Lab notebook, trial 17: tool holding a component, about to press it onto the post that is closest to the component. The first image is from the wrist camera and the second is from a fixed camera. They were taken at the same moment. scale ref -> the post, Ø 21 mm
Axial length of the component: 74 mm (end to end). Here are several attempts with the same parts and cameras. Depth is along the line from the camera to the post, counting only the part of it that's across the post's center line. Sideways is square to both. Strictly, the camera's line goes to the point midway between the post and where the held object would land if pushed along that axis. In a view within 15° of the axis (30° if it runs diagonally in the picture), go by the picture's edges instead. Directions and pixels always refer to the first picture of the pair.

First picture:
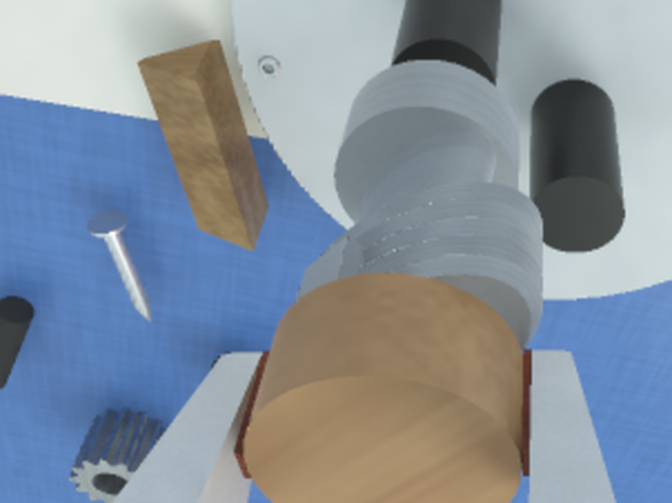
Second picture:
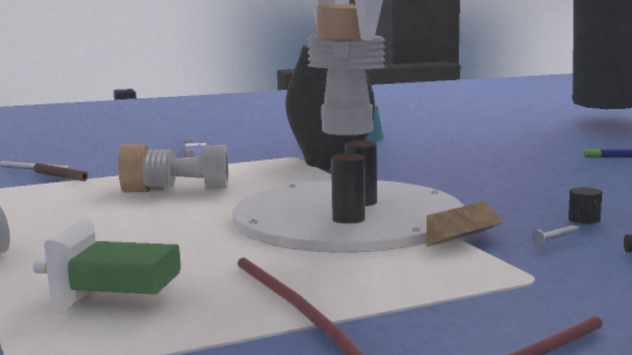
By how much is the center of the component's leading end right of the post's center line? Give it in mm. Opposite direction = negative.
0.0

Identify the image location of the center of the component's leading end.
[434, 137]

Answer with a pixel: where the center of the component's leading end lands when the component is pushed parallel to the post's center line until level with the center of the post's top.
[441, 89]

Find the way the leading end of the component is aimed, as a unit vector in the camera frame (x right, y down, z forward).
[0.00, -0.70, 0.71]

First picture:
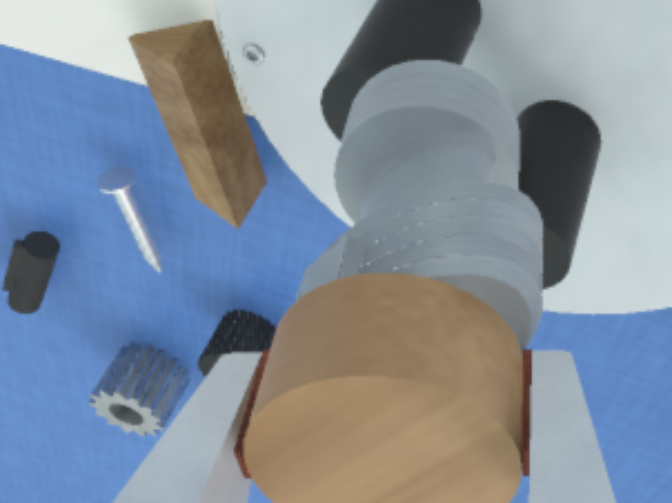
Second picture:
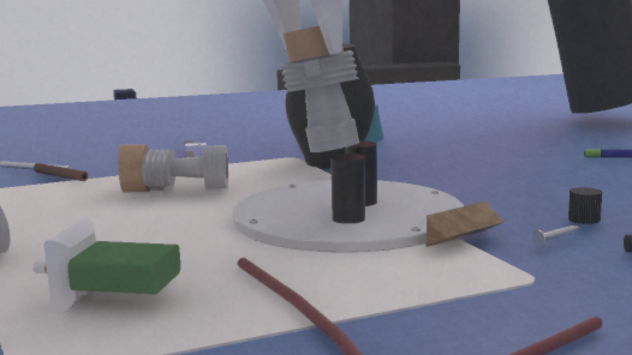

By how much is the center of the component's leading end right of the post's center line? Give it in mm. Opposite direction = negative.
11.1

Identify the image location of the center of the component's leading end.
[434, 137]

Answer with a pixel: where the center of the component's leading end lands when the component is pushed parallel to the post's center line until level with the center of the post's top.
[440, 123]

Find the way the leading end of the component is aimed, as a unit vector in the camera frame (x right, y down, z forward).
[0.00, -0.70, 0.71]
